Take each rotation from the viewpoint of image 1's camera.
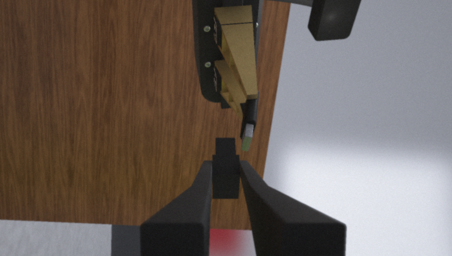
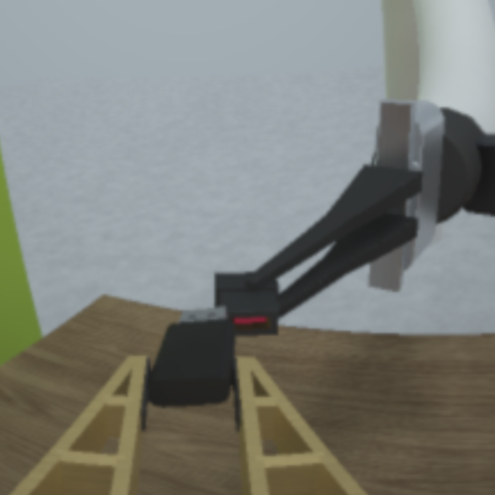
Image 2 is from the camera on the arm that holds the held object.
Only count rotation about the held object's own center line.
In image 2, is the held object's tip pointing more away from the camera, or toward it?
Away

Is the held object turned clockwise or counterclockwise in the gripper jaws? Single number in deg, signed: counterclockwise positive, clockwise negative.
-9

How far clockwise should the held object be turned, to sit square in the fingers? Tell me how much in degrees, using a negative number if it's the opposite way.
-9
